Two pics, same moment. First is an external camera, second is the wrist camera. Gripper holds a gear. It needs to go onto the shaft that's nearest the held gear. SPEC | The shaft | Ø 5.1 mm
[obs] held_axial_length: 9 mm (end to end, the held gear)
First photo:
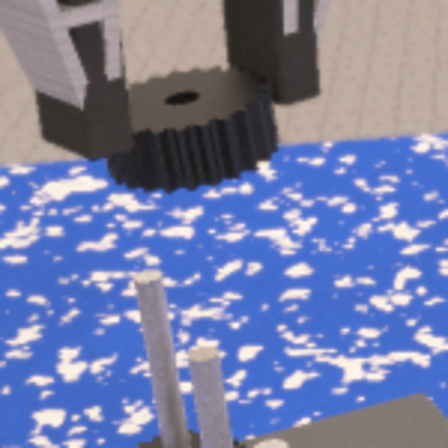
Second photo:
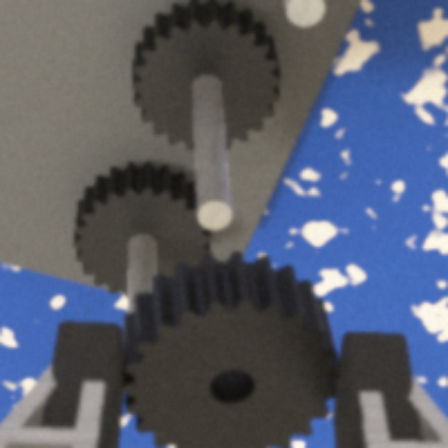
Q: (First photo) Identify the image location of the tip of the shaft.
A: (203, 353)
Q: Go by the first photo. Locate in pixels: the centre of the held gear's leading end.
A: (194, 157)
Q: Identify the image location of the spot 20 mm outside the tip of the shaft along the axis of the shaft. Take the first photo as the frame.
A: (184, 238)
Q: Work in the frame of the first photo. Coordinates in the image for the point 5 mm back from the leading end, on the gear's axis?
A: (188, 125)
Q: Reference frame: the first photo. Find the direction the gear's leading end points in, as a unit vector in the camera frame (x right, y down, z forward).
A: [0.13, 0.86, 0.49]
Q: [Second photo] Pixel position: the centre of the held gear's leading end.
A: (224, 335)
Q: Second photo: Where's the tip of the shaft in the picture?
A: (214, 215)
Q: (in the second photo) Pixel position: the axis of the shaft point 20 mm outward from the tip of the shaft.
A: (220, 299)
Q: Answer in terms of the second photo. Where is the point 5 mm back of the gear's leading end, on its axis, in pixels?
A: (228, 362)
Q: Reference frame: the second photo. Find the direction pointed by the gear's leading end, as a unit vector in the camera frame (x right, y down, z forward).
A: [-0.08, -0.57, 0.81]
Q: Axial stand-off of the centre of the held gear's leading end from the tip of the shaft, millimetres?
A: 34.7 mm
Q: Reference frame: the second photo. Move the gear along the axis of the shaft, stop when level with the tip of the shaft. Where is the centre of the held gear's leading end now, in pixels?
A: (214, 180)
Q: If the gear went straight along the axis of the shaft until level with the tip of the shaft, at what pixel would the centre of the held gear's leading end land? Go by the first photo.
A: (226, 364)
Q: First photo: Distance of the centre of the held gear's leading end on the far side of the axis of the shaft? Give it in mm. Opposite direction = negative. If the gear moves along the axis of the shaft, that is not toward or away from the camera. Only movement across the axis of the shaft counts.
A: -5.1
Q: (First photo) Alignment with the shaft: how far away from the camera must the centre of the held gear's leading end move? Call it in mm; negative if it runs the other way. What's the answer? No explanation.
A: +5.1
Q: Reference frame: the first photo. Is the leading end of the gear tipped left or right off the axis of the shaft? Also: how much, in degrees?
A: right, 3 deg
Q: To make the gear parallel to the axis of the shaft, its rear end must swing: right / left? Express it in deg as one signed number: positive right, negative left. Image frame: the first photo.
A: +3
